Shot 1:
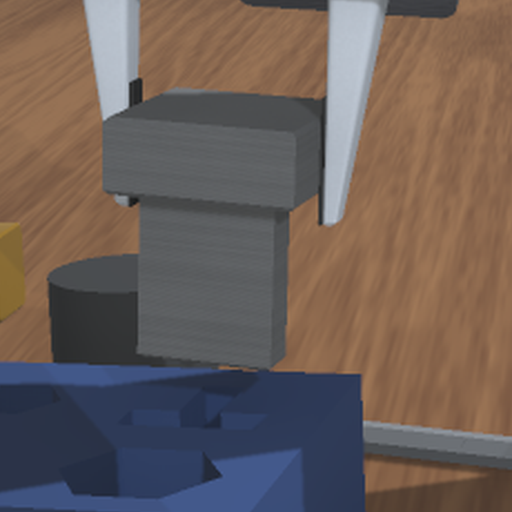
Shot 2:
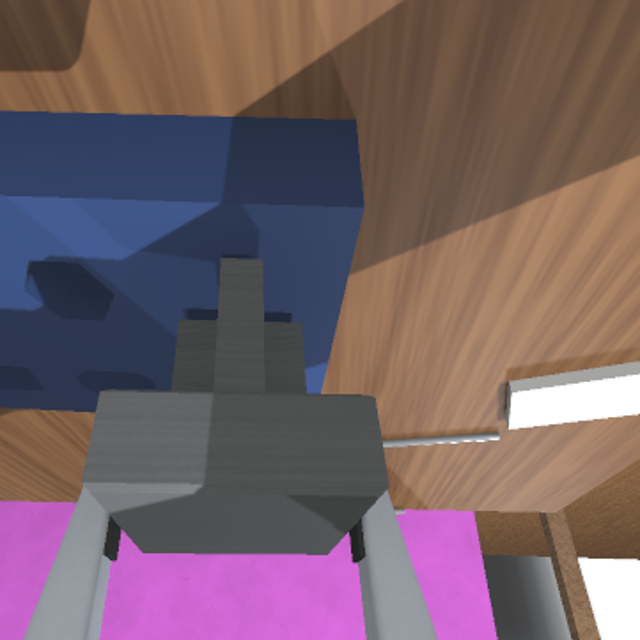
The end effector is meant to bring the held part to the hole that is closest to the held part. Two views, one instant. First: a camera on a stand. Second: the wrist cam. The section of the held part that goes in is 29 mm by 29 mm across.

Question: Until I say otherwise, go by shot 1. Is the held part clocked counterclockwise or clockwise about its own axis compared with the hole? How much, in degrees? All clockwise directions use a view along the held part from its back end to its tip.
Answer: 2.9° clockwise
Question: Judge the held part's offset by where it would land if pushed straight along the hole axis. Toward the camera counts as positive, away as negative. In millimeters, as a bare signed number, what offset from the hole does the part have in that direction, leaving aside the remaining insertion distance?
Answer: -8
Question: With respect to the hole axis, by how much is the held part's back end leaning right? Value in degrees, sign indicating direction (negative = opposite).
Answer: 3.6
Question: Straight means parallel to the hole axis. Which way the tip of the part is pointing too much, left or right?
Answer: It points too much to the left.
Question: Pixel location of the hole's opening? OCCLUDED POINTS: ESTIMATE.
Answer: (205, 406)
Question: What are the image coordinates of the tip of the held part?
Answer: (226, 346)
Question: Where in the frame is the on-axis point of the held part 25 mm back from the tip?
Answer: (228, 231)
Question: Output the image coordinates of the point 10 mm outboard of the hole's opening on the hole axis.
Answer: (203, 360)
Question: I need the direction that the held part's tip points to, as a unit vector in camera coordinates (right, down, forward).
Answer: [-0.03, 0.97, 0.24]
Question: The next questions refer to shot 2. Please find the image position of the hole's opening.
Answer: (236, 300)
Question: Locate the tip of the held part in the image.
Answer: (241, 306)
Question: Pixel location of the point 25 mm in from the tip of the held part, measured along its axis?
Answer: (239, 400)
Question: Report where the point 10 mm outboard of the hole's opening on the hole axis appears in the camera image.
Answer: (232, 330)
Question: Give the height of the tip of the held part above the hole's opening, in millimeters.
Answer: 11
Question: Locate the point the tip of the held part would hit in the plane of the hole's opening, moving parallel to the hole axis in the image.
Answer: (244, 273)
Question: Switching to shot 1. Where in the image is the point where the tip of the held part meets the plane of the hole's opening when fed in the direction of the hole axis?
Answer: (228, 394)
